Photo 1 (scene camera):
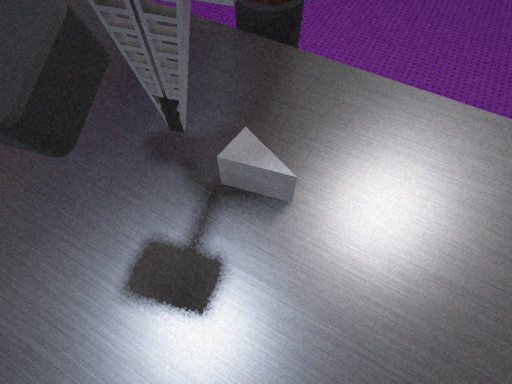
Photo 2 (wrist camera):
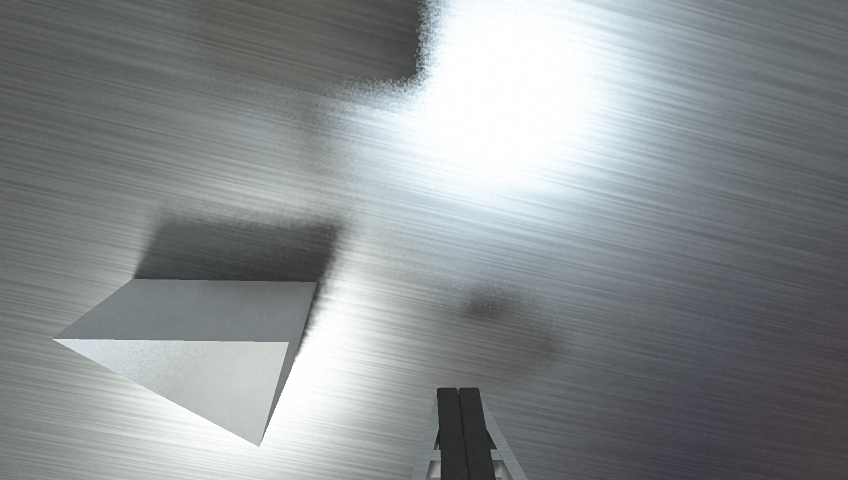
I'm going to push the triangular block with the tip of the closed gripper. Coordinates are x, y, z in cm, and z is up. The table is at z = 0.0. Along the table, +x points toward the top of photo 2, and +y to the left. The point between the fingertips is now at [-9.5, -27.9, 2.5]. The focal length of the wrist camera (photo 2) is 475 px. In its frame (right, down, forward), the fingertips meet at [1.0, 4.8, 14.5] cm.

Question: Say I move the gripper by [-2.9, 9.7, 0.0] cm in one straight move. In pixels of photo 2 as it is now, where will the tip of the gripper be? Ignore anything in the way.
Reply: [155, 473]

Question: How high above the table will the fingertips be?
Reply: 2.5 cm

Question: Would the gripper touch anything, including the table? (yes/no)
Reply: no

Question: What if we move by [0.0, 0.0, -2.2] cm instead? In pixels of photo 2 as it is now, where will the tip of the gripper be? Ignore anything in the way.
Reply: [452, 355]

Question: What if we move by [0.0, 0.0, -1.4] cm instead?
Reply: [454, 368]
